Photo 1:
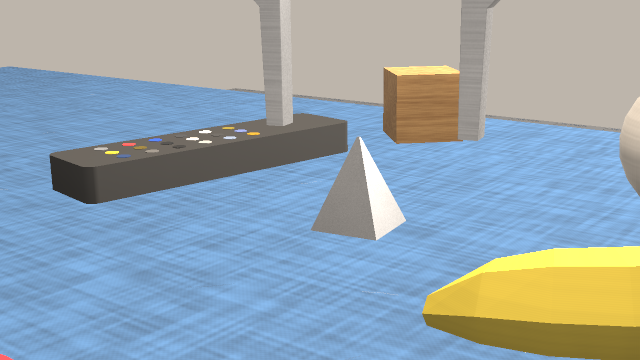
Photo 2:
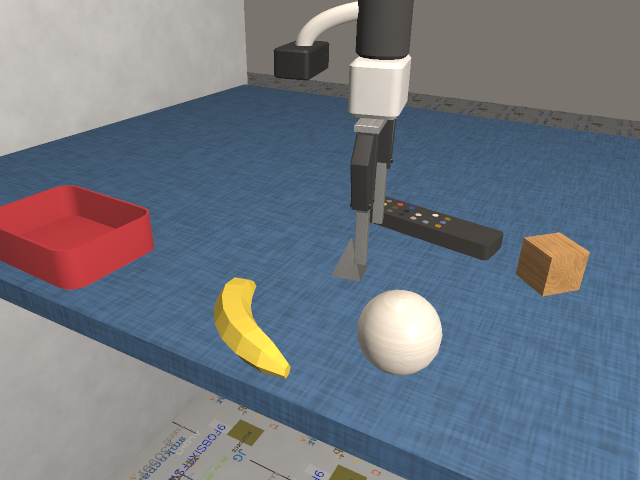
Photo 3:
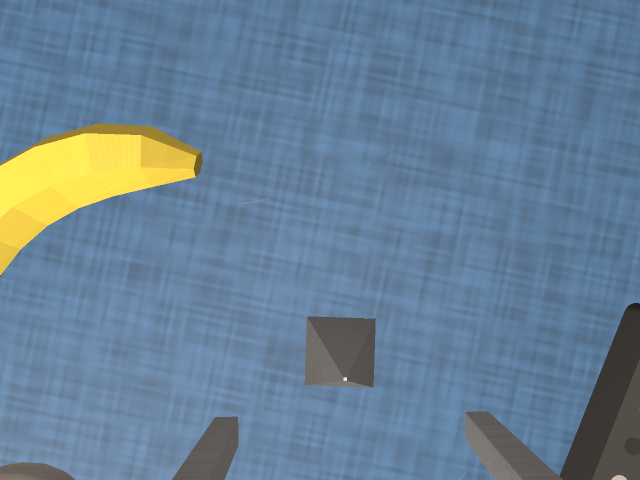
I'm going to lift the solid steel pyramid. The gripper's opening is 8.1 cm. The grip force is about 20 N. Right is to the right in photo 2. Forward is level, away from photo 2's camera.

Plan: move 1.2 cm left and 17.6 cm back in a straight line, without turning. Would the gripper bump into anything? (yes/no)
yes
